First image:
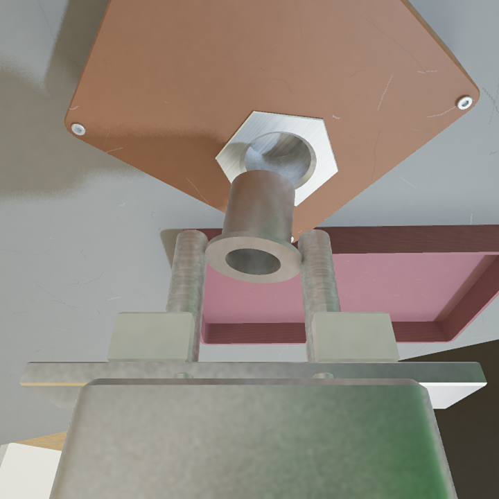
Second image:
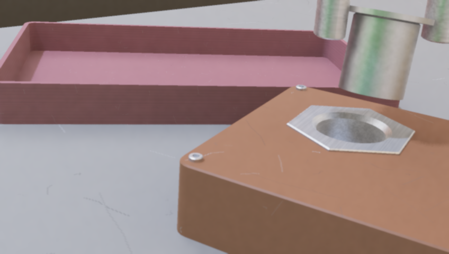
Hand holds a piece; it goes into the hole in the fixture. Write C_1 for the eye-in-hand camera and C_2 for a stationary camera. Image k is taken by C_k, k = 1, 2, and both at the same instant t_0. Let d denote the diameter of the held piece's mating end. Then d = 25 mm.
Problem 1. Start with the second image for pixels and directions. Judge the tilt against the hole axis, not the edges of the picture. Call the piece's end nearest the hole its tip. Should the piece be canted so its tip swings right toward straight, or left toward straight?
Right

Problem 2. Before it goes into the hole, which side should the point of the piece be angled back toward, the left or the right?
It should be angled back toward the right.

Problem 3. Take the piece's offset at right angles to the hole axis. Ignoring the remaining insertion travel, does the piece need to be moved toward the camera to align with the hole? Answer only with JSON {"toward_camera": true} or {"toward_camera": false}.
{"toward_camera": true}

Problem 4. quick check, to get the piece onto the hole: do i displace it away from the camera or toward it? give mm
toward the camera, 4 mm

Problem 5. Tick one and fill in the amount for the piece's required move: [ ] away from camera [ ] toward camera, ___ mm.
Toward camera, 4 mm

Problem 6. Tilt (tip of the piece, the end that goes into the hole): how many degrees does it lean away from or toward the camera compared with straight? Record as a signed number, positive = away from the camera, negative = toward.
-11°

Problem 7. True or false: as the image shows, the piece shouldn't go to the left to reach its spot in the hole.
False

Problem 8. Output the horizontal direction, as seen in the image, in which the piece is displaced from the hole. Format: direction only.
right
